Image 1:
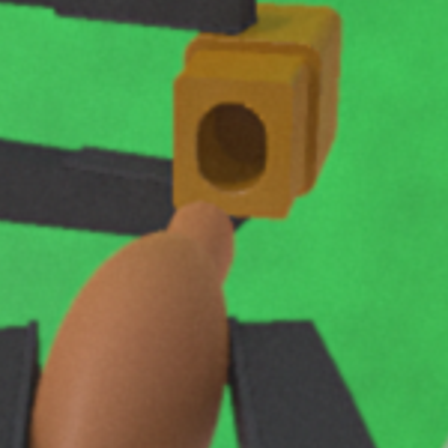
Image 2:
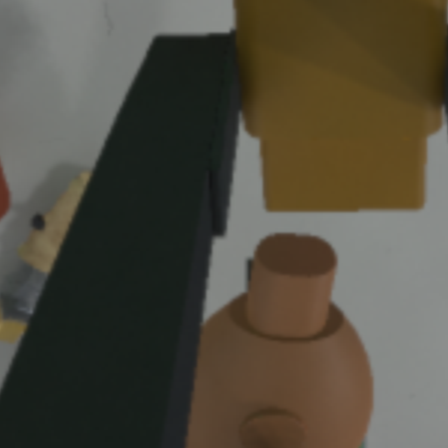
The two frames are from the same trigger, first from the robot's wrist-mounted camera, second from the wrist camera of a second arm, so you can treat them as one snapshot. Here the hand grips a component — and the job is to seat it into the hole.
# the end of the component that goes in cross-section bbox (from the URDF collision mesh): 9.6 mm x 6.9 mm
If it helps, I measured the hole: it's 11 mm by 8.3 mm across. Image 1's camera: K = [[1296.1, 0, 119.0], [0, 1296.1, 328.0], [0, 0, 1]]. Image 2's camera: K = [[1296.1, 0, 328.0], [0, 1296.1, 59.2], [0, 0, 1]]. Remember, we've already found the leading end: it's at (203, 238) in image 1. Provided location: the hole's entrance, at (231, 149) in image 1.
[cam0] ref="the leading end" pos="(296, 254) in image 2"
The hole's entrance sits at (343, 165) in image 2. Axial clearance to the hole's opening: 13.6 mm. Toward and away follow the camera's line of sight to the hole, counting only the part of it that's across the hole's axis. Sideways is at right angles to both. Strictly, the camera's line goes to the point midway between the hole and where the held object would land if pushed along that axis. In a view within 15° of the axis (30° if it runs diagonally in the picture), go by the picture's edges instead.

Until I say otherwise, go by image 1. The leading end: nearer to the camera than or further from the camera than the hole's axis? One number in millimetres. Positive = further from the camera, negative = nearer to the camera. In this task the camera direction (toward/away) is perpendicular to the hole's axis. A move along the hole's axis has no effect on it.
4.9
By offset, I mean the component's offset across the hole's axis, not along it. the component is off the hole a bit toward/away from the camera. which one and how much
away, 4.9 mm
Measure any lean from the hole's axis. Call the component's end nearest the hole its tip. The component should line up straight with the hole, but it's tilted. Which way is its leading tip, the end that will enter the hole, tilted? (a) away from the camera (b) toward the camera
b
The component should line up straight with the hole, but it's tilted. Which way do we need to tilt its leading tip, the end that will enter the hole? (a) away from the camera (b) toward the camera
a
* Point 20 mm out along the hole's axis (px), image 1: (191, 213)
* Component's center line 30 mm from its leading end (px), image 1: (127, 409)
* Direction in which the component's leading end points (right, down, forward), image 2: [0.14, -0.78, -0.60]
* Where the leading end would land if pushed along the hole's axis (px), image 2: (292, 166)
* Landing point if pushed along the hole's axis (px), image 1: (229, 193)
